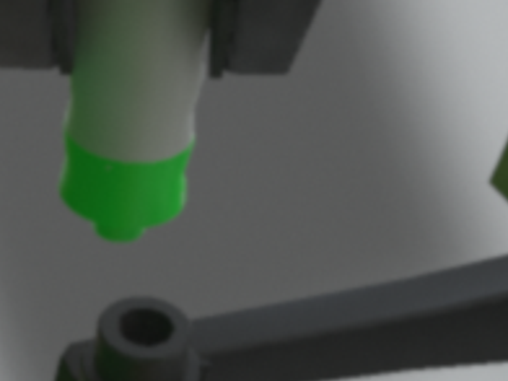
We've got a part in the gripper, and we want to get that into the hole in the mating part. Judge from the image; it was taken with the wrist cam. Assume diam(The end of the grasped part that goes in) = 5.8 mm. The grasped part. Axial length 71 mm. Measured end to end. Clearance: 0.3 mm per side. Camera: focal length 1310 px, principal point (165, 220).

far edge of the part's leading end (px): (120, 212)
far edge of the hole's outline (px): (147, 307)
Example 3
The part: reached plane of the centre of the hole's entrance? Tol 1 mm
no
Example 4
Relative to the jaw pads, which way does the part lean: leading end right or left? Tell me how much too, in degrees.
5° left
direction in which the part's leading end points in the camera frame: [-0.11, 0.80, 0.58]
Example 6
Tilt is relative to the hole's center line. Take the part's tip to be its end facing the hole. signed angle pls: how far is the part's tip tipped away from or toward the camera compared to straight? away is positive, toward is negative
-2°
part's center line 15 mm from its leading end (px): (131, 109)
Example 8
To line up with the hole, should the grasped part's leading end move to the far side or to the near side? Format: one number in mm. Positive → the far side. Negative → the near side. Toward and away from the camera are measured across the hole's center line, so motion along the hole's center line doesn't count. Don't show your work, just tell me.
-2.7
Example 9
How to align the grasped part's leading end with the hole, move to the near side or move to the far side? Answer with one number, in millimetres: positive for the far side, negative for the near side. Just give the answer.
-2.7
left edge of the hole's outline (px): (117, 323)
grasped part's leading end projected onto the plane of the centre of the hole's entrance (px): (109, 305)
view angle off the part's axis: 54°
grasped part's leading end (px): (118, 227)
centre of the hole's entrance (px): (145, 326)
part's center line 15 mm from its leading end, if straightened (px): (130, 112)
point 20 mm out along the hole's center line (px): (164, 184)
